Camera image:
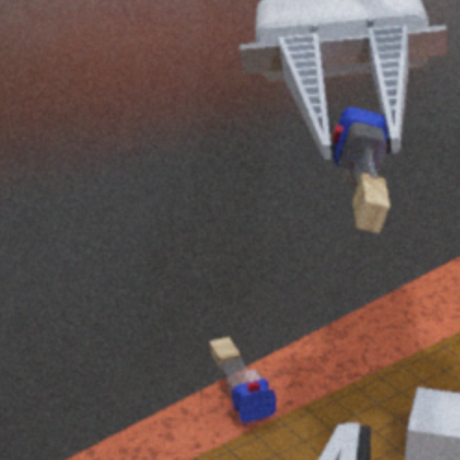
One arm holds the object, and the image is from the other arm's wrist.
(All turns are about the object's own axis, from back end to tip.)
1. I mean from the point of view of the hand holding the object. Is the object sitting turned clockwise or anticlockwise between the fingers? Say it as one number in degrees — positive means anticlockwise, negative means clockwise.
+22
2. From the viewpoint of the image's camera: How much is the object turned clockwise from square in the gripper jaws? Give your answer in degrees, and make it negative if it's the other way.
+22
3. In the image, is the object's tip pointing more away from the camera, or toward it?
Toward
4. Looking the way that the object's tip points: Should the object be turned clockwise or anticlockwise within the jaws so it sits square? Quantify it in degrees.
Clockwise, 22°
